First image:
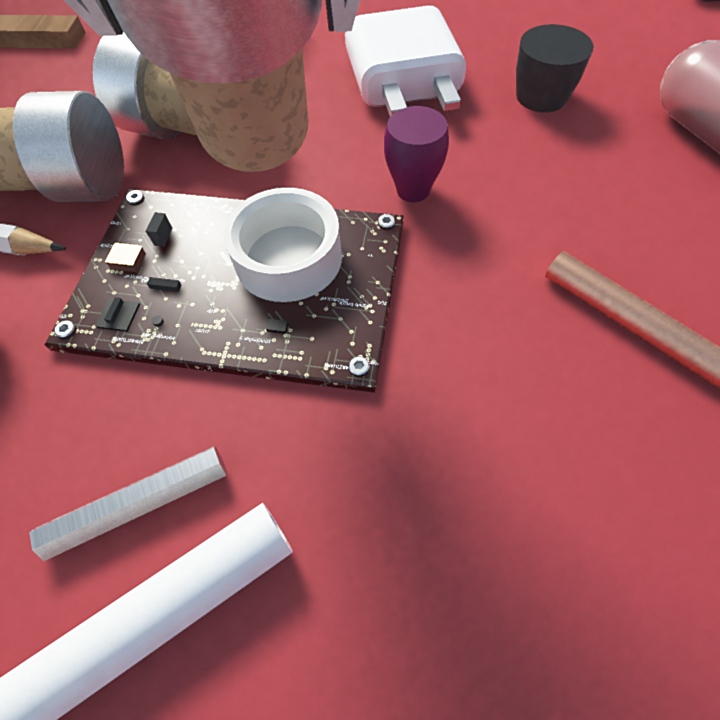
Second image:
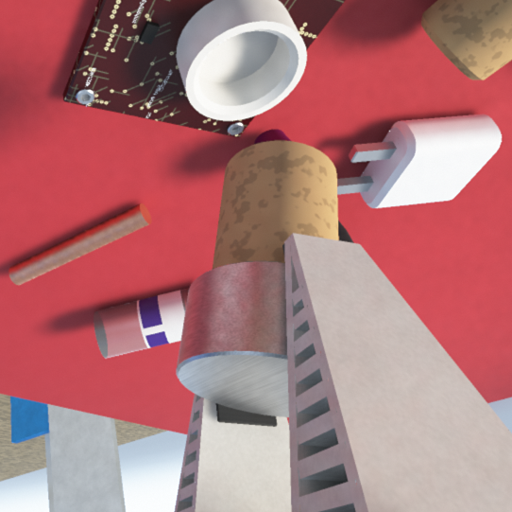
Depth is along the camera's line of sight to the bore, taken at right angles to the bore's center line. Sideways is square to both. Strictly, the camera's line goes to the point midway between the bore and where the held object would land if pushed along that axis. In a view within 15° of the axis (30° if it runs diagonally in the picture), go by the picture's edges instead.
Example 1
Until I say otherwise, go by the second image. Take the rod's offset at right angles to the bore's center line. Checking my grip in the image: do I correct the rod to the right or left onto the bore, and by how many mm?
Right, 1.5 mm
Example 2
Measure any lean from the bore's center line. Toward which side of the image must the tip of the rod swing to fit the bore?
Left
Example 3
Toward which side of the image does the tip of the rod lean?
Right
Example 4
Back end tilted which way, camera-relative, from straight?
Toward the camera.
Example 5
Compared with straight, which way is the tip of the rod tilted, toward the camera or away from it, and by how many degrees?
Away from the camera, 9°
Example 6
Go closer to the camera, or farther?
Farther.
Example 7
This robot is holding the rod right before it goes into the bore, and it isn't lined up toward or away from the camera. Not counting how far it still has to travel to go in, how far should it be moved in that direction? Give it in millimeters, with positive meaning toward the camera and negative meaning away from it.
-1.2 mm
